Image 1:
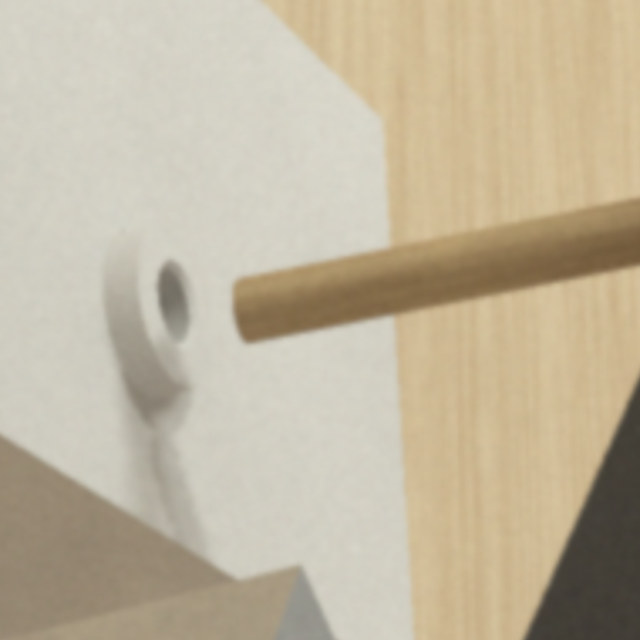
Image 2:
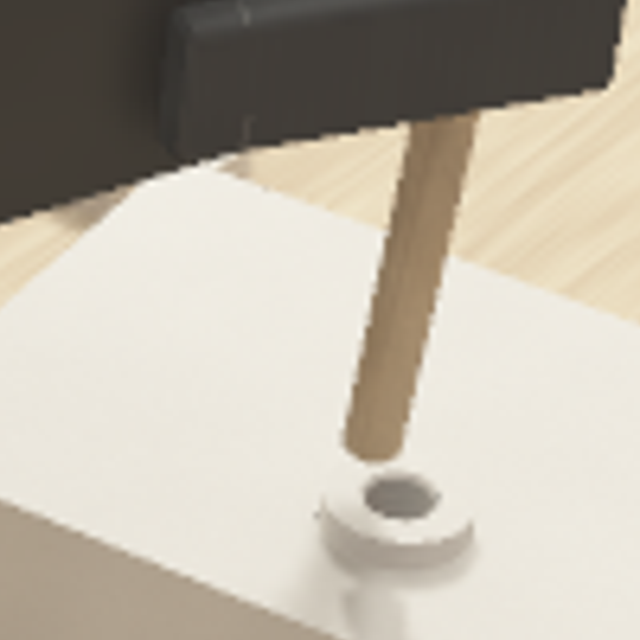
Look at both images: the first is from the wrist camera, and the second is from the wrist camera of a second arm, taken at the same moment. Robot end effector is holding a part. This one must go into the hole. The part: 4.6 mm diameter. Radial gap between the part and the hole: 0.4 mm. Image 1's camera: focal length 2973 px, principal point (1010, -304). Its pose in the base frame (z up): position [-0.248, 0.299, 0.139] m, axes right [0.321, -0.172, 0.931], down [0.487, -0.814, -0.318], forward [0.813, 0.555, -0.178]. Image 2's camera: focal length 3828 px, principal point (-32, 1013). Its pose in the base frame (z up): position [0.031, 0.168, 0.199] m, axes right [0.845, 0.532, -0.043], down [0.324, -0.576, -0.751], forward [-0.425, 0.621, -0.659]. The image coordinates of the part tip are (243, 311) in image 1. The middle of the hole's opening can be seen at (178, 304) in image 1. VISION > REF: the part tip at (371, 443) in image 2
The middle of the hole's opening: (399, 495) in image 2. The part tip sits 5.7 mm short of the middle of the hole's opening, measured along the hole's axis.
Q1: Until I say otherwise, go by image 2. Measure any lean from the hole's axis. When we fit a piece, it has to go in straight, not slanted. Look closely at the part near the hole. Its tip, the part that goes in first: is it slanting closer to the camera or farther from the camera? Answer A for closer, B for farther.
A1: B
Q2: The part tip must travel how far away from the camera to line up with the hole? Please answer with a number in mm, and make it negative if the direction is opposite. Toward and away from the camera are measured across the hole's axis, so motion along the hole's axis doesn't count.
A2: 1.8
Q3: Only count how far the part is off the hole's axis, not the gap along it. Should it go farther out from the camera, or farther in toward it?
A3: Farther out from the camera, 1.8 mm.
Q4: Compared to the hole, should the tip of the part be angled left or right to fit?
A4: Right.
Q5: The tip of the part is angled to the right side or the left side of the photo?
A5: It is angled to the left side.
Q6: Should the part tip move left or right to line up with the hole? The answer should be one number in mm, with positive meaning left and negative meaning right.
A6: -2.7
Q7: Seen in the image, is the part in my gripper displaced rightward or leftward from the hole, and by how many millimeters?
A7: Leftward, 2.7 mm
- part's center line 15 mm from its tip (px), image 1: (456, 268)
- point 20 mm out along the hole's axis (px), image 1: (448, 232)
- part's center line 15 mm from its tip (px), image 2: (408, 283)
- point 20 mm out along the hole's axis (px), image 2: (432, 273)
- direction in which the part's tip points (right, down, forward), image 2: [-0.10, 0.66, 0.74]
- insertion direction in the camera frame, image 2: [-0.04, 0.71, 0.70]
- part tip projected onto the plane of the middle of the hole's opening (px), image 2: (363, 504)
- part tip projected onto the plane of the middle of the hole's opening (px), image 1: (166, 331)
